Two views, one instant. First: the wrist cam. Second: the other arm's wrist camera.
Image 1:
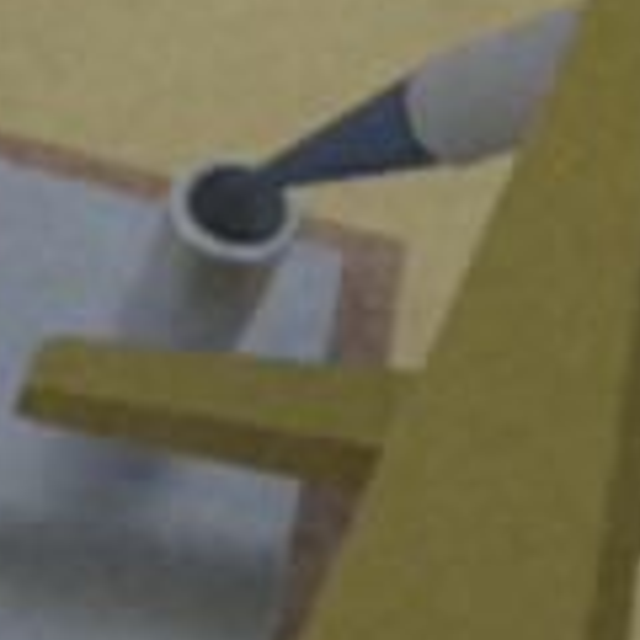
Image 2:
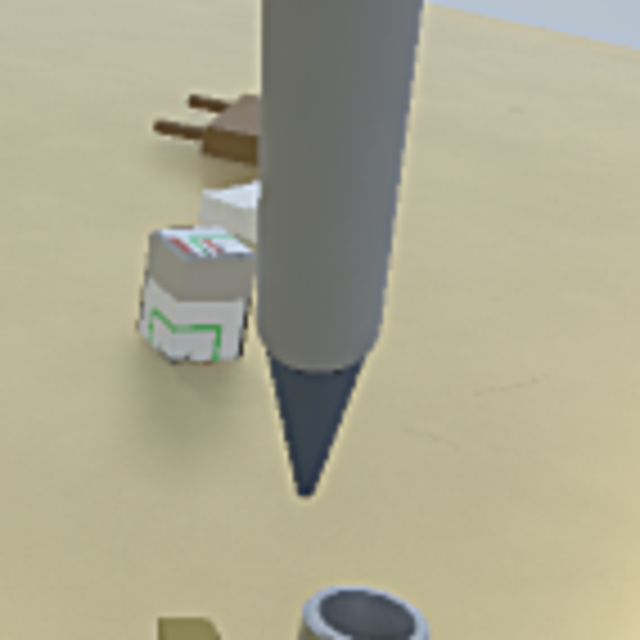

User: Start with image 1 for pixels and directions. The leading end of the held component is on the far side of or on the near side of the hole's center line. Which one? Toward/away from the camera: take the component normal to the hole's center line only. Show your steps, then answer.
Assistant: Image 1: lower end at (245, 184), hole at (238, 204)
Image 2: lower end at (305, 490), hole at (367, 616)
Let g be the gap along the axis, d the offset away from image 1's camera, and s the offset to the right in image 1
s ≈ -0.2 mm
In image 1 it looks 1.8 mm out along the axis: 0.66 g + 0.75 d = 1.8
In image 2 it looks -7.8 mm across the axis (right is positive): 0.99 d + 0.15 s = -7.8
Solving: g = 11.6 mm, d = -7.8 mm
So: near side

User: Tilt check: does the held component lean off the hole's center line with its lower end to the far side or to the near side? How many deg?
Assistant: 8° to the far side

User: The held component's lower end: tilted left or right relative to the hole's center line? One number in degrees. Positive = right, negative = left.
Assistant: -30

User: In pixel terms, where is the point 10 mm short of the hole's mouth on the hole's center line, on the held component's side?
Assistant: (273, 135)

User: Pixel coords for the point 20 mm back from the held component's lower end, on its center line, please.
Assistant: (419, 121)

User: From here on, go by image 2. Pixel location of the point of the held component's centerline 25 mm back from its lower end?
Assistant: (319, 306)

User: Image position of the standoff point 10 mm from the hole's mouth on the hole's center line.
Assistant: (390, 521)

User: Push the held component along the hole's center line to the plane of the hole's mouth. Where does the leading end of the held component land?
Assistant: (283, 602)

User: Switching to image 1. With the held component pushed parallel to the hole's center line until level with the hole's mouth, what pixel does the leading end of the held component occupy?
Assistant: (204, 266)

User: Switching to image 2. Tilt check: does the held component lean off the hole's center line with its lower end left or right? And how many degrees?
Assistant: 3° right

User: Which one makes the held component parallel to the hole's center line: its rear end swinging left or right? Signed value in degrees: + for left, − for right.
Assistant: -3
